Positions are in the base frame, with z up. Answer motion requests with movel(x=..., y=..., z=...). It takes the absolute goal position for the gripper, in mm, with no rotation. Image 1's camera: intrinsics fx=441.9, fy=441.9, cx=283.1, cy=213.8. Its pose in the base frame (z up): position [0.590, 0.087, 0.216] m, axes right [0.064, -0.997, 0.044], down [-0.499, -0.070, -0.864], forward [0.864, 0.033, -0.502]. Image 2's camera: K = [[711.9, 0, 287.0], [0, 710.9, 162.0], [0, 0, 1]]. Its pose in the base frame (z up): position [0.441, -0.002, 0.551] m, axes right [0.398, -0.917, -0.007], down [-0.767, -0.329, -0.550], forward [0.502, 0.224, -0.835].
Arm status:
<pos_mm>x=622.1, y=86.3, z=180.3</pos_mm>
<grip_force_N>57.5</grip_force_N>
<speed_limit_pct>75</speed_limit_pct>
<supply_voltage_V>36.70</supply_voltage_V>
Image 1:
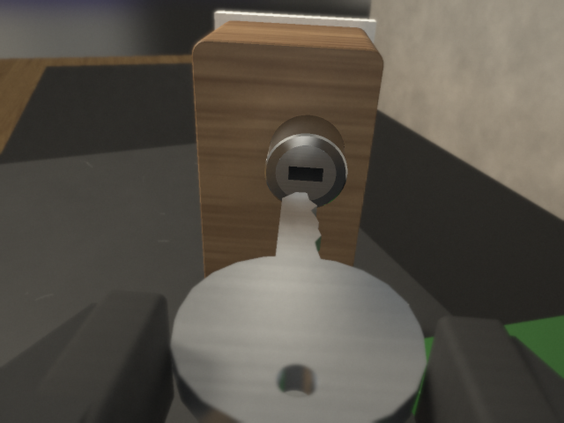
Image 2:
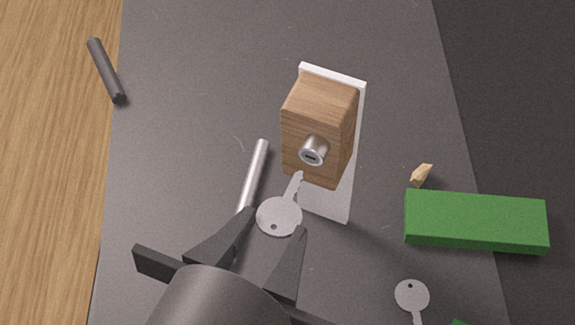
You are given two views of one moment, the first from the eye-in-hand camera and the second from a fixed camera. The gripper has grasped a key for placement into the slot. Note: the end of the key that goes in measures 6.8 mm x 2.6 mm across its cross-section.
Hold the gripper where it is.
movel(x=622.1, y=86.3, z=180.3)
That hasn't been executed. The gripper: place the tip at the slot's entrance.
movel(x=634.7, y=85.6, z=179.6)
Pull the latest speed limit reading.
75%
